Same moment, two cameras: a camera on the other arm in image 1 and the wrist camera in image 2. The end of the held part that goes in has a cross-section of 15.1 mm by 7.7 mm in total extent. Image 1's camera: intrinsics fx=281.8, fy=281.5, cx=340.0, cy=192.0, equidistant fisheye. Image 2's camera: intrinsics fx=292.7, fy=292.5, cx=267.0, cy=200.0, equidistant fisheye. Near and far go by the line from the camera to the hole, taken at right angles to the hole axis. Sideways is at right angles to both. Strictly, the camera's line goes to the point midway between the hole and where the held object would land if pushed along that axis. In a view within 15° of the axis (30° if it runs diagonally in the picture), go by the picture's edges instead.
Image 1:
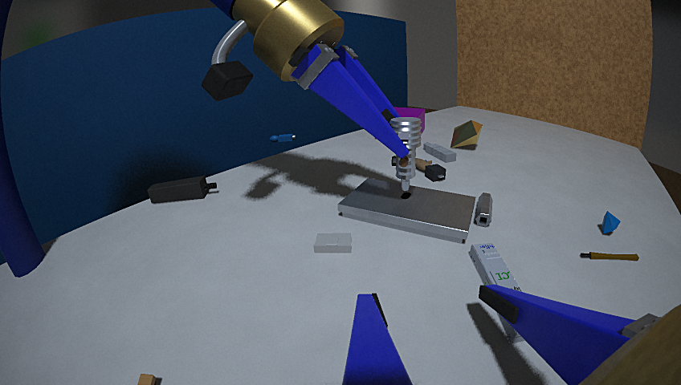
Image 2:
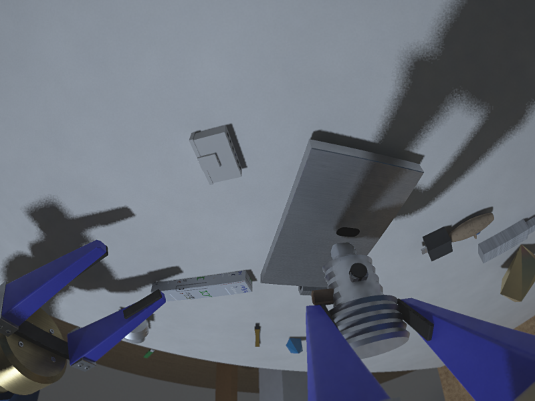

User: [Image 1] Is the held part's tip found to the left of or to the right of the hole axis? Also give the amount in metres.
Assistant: left, 0.001 m
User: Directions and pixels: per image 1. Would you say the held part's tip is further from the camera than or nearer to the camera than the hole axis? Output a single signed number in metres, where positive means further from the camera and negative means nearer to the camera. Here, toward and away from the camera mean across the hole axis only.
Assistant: -0.007
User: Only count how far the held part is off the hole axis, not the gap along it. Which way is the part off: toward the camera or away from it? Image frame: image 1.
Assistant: Toward the camera, 7 mm.
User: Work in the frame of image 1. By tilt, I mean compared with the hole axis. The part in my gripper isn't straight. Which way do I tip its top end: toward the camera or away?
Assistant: Toward the camera.
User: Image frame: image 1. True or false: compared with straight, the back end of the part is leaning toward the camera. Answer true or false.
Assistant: false
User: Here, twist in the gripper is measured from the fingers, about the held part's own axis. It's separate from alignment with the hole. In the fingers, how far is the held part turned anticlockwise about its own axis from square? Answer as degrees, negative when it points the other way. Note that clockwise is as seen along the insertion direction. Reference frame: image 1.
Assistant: 0
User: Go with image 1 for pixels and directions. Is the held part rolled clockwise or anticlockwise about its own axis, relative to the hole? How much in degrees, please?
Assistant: anticlockwise, 12°
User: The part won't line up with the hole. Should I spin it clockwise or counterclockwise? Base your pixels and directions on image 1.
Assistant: Spin it 12° clockwise.
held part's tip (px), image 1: (405, 188)
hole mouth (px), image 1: (405, 195)
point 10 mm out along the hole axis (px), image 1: (406, 186)
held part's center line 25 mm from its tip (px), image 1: (405, 163)
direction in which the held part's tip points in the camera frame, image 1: [0.06, 0.93, 0.37]
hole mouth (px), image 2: (348, 232)
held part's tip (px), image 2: (341, 245)
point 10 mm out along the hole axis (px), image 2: (351, 244)
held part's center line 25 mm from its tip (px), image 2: (352, 280)
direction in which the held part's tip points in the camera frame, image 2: [-0.10, -0.66, 0.74]
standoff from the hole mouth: 0.011 m
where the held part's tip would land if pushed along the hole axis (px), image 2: (337, 232)
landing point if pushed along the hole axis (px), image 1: (404, 198)
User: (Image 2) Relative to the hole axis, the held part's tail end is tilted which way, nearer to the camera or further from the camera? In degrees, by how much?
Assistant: 0°
